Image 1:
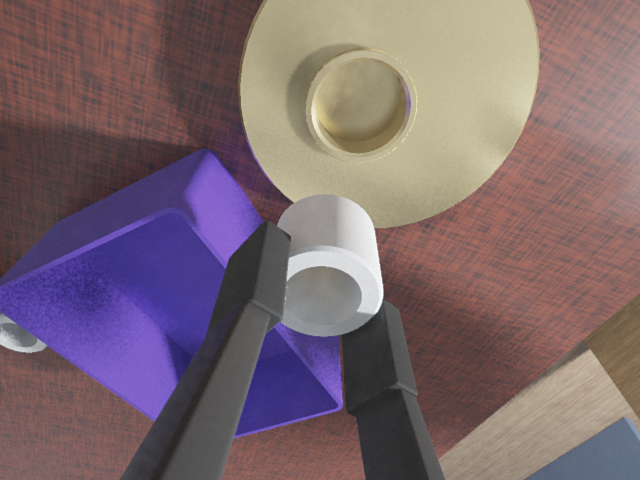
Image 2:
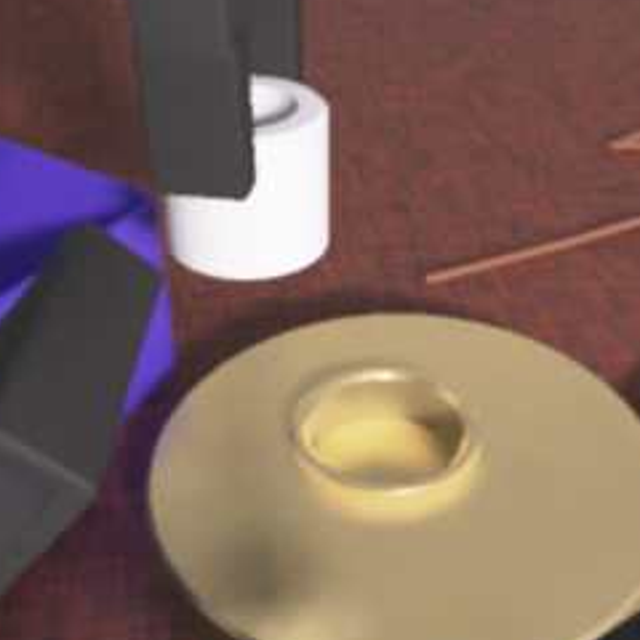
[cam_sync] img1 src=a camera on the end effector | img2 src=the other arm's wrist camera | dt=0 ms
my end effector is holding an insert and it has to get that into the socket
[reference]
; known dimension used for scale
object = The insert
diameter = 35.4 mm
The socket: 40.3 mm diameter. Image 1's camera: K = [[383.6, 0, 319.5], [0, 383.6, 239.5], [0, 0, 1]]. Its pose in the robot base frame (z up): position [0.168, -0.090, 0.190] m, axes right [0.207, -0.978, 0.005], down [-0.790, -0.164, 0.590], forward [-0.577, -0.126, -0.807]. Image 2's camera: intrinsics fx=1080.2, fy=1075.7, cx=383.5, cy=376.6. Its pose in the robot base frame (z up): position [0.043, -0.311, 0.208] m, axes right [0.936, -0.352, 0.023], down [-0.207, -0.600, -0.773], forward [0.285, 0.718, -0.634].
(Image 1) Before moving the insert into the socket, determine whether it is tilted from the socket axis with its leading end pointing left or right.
right
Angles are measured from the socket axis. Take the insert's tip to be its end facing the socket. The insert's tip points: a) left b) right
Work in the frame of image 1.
b
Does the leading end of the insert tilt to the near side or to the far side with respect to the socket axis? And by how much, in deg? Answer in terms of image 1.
2.4° to the far side
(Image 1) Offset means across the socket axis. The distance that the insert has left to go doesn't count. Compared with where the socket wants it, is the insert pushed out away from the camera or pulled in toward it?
Pushed out
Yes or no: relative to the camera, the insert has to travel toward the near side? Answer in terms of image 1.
Yes
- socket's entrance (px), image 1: [361, 111]
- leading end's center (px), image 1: [325, 238]
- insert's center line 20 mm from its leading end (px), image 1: [323, 273]
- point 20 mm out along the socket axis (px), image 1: [365, 127]
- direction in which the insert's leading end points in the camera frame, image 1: [0.04, -0.56, 0.83]
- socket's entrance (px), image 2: [385, 424]
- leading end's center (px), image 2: [249, 237]
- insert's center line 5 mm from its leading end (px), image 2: [248, 217]
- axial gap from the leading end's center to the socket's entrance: 56.4 mm
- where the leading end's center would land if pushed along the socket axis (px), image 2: [261, 425]
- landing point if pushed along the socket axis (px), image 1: [323, 169]
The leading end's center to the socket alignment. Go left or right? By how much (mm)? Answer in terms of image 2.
31.9 mm right
